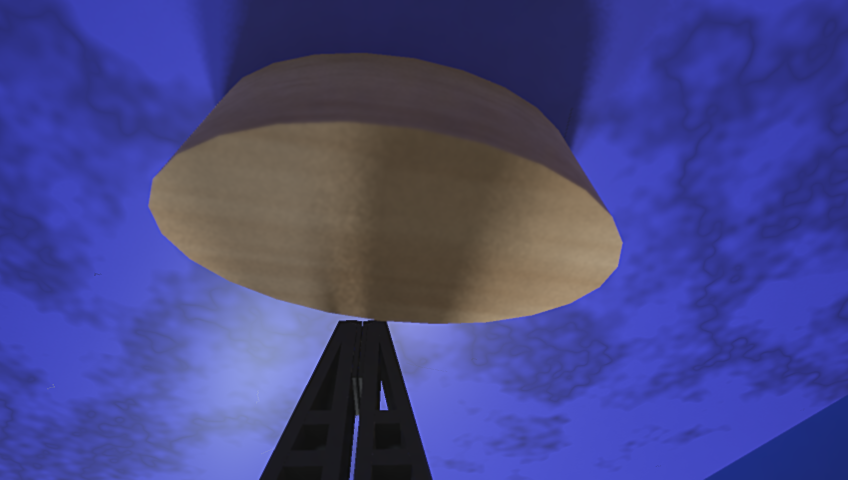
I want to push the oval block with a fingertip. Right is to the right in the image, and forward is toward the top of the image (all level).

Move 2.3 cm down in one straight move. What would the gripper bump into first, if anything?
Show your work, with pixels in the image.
Path of the gripper's tip: (364, 340) to (370, 276)
Height above the table: 1.7 cm to -0.6 cm
After 1.8 cm, a finger hits the table at (369, 272).
Answer: The table
